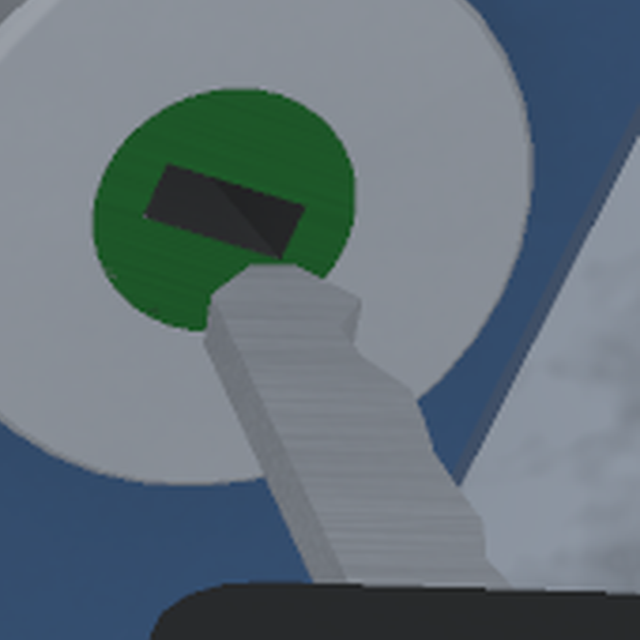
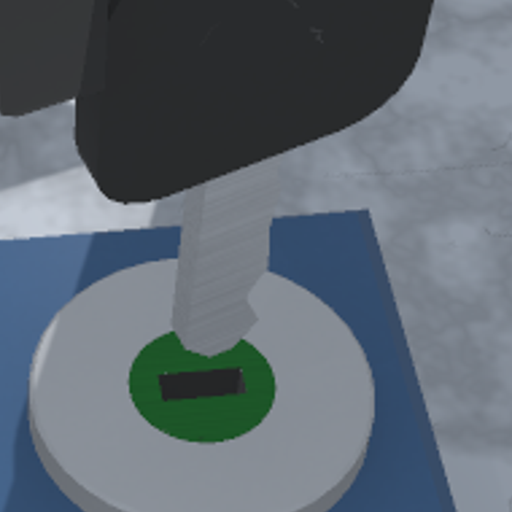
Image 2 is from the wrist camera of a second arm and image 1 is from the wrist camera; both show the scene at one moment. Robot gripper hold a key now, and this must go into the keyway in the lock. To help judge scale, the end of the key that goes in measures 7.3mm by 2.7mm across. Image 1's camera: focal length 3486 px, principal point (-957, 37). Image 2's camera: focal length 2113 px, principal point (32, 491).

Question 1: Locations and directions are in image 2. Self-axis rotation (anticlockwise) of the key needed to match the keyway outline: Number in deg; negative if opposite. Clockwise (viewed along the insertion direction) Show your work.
Across its tip, its midline runs from (202, 344) to (224, 335)
Matched to the keyway, that would run from (201, 341) to (226, 339)
So it's rolled about 18° anticlockwise
So: -18
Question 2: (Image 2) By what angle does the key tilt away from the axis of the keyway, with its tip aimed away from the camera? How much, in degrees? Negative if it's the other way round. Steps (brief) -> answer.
If it were straight, the key would be seen about 40° from end-on
It's seen about 33° from end-on
Its tail end leans 40 - 33 = 7° nearer to the camera, so its tip points further from the camera
So: 7
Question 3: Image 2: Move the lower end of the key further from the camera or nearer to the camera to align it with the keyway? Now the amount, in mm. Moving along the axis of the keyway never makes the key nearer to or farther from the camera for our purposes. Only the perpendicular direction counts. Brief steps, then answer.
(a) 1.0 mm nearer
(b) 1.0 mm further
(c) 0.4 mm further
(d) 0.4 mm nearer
Image 2: tip at (213, 340), keyway at (202, 384)
Image 1: tip at (269, 290), keyway at (224, 211)
Let g be the gap along the axis, d the offset away from image 2's camera, and s the offset to the right in image 2
s ≈ 0.6 mm
In image 2 it looks 3.9 mm out along the axis: 0.63 g + 0.78 d = 3.9
In image 1 it looks -0.8 mm across the axis (right is positive): 0.96 d + 0.27 s = -0.8
Solving: g = 7.4 mm, d = -1.0 mm
So: b
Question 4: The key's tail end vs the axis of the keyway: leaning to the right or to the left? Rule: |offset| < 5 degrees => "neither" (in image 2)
neither
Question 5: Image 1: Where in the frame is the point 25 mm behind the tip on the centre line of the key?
(420, 587)
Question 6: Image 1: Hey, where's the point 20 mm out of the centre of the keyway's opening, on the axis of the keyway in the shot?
(365, 378)
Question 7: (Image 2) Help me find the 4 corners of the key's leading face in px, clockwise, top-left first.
(195, 332), (217, 323), (232, 348), (209, 357)
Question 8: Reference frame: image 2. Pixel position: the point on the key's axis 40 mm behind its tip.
(257, 37)
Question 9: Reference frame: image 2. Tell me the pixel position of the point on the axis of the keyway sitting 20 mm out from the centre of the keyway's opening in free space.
(219, 233)
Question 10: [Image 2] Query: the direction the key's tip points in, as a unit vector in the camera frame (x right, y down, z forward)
[0.00, 0.47, 0.88]
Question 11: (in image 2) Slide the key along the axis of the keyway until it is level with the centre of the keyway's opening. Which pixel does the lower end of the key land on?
(207, 393)
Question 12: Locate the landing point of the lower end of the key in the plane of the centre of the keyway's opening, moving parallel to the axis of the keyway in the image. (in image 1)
(220, 231)
